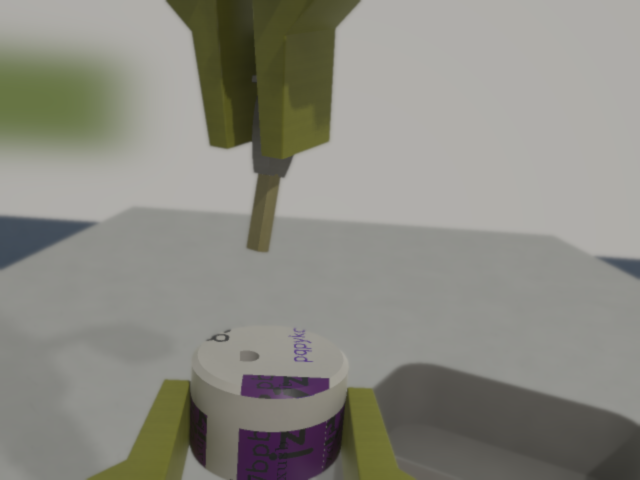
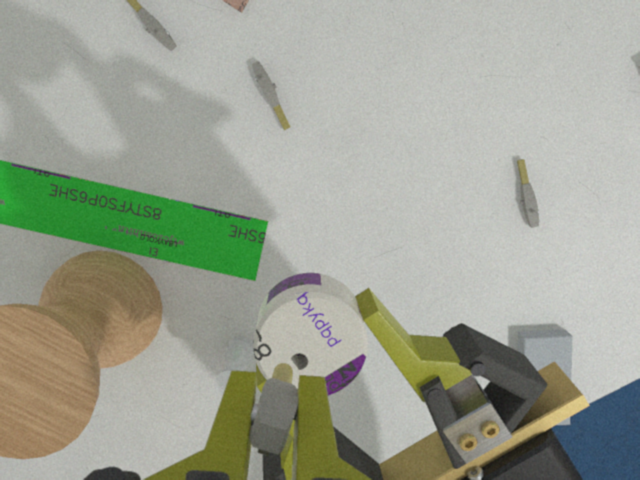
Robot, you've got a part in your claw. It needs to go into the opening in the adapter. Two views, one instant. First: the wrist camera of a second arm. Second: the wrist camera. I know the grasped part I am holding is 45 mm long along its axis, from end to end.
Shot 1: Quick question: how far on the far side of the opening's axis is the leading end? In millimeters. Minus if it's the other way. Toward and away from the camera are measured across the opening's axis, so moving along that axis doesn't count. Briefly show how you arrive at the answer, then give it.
Shot 1: leading end at [256, 250], opening at [246, 356]
Shot 2: leading end at [283, 372], opening at [299, 361]
Let g be the gap along the axis, d the offset away from shot 1's camera, and s the offset to the right in shot 1
s ≈ 1.0 mm
In shot 1 it looks 21.7 mm out along the axis: 0.9 g + 0.43 d = 21.7
In shot 2 it looks 2.7 mm out along the axis: 0.43 g - 0.72 d - 0.55 s = 2.7
Solving: g = 20.4 mm, d = 7.7 mm
Answer: 7.7

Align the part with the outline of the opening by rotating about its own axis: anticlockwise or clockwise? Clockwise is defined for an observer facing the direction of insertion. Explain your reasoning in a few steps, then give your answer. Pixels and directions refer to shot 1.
Across its leading end, its midline runs from [249, 249] to [264, 251]
Matched to the opening, that would run from [247, 249] to [266, 251]
So it's rolled about 39° anticlockwise
Answer: Clockwise

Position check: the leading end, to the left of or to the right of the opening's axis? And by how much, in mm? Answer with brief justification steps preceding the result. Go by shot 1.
Leading end at [256, 250], opening at [246, 356]
Gap along the axis ≈ 20.4 mm
Pushed straight in, it lands at [252, 340]
Its miss has a component of 4.7 px to the right
Scale that way ≈ 4.76 px/mm
Offset = 4.7 / 4.76 = 1.0 mm
Answer: Right, 1.0 mm

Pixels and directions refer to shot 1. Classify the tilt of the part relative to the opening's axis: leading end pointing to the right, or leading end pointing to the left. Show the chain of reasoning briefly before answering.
Leading end at [256, 250]
10 mm back along its center line: [264, 203]
If it were straight, that would be at [259, 203]
The difference has a component of 5.3 px to the right
At about 4.87 px/mm, that's 5.3 / 4.87 = 1.1 mm
Its rear end leans asin(1.1 / 10) = 6° that way, so its leading end points to the left
Answer: Left

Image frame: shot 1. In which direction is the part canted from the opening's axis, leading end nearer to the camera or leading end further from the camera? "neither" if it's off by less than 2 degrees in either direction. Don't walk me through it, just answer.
Nearer

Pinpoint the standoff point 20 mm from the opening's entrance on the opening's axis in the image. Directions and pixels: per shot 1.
[251, 262]

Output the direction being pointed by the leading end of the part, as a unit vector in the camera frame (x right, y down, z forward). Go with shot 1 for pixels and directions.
[-0.17, 0.98, 0.07]

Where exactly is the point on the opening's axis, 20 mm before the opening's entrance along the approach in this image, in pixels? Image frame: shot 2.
[298, 396]

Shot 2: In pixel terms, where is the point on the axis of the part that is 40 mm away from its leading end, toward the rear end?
[271, 428]

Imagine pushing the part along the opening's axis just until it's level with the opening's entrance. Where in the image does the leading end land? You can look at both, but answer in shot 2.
[286, 339]

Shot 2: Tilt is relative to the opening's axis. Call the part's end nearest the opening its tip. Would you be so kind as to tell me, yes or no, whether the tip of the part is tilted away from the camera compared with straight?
Yes

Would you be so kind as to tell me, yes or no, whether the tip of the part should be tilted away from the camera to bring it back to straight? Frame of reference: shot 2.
No
